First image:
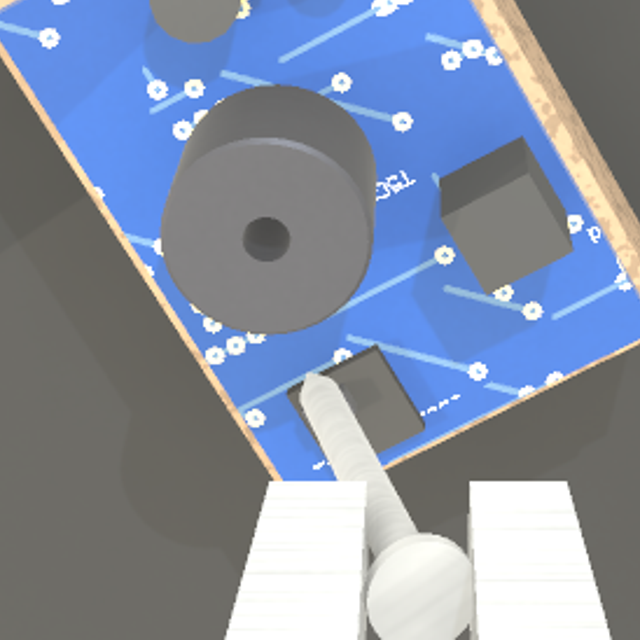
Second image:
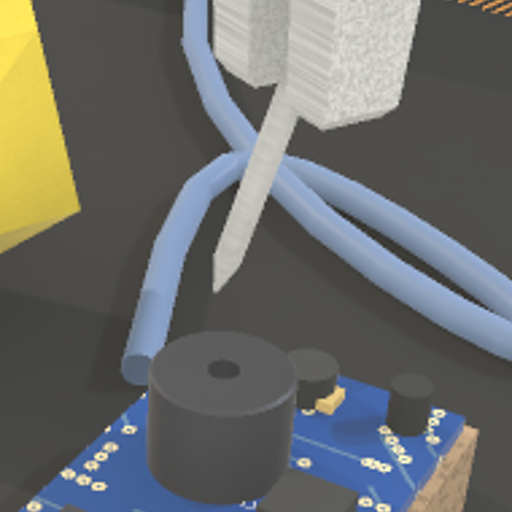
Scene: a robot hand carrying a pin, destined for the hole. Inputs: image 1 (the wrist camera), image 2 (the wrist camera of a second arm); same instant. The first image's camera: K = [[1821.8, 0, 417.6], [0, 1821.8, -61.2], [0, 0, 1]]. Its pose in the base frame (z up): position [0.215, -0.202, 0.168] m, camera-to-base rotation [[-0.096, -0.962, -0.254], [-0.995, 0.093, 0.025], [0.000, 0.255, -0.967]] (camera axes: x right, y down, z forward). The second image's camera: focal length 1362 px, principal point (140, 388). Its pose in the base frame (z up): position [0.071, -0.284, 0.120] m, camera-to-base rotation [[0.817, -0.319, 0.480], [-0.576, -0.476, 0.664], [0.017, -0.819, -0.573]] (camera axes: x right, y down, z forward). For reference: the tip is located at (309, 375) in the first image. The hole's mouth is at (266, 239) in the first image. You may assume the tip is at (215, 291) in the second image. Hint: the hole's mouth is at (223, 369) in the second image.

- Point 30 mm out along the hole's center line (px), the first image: (229, 430)
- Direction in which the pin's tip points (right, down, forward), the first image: [-0.23, -0.11, 0.97]
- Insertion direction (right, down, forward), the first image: [0.00, -0.25, 0.97]
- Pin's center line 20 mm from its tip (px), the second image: (274, 135)
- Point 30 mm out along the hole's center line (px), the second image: (238, 129)
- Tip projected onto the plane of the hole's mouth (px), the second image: (209, 399)
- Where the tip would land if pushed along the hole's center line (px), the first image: (319, 291)
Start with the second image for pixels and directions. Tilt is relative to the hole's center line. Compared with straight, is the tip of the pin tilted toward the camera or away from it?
The tip is tilted 7° away from the camera.
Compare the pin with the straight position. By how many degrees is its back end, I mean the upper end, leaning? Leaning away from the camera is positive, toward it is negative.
-7°
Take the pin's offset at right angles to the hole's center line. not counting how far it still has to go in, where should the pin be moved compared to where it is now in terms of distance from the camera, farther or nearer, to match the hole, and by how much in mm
farther, 6.1 mm
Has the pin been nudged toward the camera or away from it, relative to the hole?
Toward it
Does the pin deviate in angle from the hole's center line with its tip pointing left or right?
Left
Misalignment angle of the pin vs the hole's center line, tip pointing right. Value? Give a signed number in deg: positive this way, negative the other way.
-14
